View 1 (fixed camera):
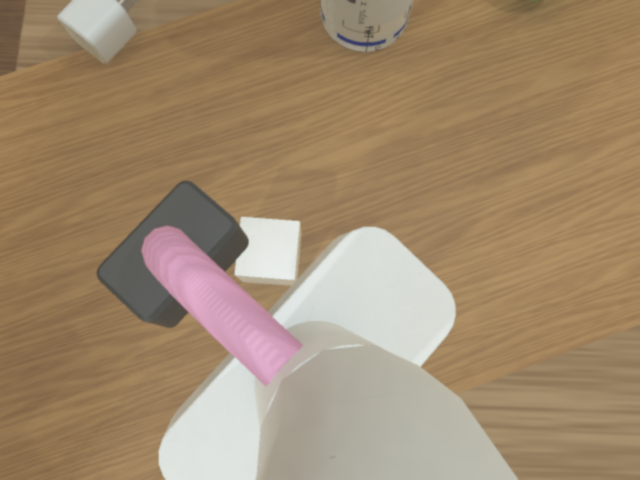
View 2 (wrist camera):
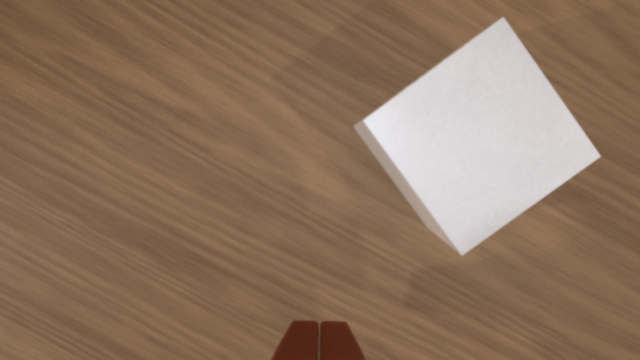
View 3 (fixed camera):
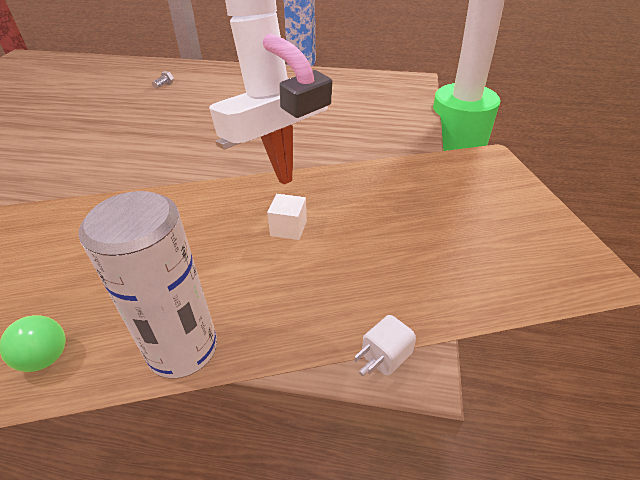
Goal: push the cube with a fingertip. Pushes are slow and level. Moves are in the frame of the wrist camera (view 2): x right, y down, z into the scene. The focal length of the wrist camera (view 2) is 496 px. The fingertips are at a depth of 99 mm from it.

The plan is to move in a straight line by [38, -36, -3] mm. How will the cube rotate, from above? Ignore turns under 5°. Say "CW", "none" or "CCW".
CCW

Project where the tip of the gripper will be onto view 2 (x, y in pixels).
[518, 159]
